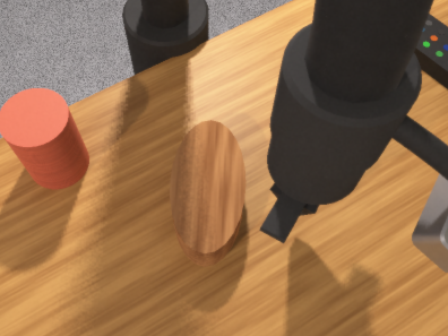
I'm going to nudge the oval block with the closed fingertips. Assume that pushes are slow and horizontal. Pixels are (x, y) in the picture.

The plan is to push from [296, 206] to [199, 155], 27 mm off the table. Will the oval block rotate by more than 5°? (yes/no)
yes
